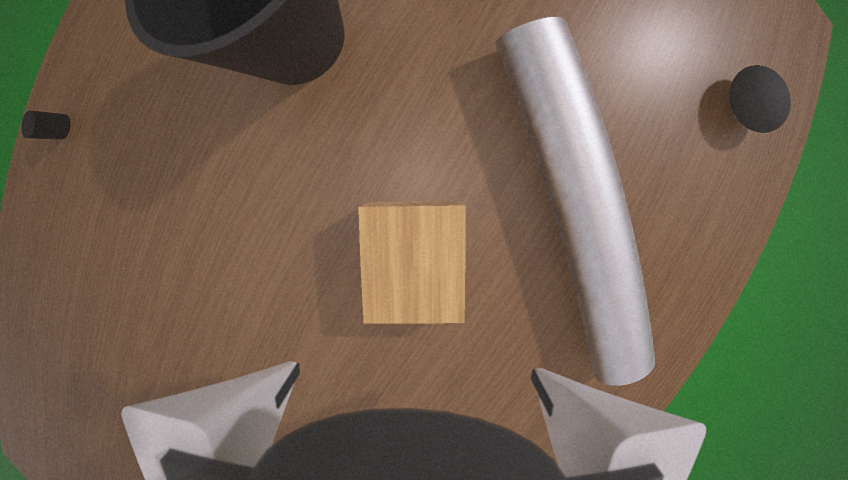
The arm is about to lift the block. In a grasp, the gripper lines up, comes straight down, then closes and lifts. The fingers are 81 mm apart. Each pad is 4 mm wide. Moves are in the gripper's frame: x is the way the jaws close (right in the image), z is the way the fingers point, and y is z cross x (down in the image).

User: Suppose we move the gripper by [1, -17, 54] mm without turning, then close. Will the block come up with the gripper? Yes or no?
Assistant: Yes

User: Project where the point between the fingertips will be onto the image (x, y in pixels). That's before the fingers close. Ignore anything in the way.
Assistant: [421, 285]

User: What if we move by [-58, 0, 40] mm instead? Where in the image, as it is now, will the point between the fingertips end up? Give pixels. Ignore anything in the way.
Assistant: [287, 324]

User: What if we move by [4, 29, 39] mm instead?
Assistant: [425, 389]

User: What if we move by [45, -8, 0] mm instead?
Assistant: [547, 352]

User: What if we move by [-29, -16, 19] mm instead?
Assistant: [339, 310]

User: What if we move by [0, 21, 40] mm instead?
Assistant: [416, 373]

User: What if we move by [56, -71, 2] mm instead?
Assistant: [591, 170]
